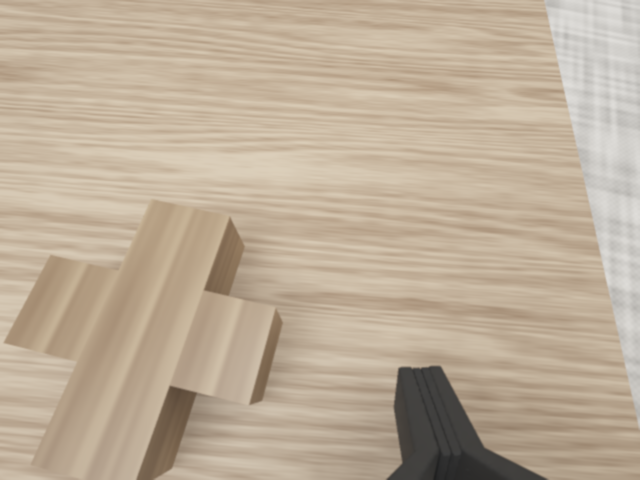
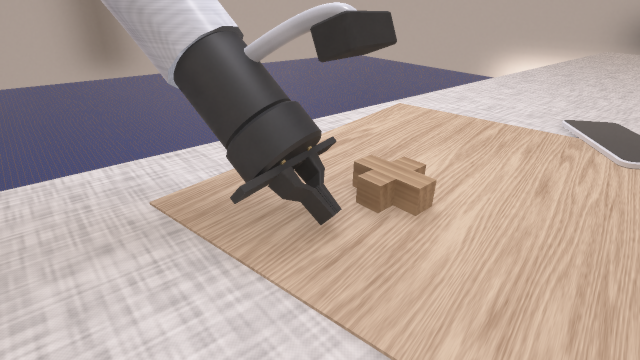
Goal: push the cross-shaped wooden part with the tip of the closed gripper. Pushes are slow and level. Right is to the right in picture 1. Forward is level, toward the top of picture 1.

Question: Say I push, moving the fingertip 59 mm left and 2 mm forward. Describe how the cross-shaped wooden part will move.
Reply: It slides, and turns clockwise by about 10° (seen from above).

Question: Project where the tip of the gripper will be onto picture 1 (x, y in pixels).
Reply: (218, 381)

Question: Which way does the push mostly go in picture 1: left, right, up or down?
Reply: left

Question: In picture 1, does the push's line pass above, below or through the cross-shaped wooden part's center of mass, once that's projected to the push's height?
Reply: Below it
